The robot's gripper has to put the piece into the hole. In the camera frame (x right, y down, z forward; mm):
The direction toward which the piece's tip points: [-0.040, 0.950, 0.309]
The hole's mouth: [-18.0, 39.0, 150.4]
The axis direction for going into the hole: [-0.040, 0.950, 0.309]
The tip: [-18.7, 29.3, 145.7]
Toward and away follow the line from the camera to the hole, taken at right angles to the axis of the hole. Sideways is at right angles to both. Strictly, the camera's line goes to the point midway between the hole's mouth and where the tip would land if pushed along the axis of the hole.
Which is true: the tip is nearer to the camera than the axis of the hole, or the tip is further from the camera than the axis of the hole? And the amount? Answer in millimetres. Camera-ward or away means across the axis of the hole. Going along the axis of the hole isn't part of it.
nearer, 1.4 mm
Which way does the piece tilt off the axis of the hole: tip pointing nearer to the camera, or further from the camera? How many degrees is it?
0°
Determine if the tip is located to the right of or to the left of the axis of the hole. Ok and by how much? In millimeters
left, 1.3 mm
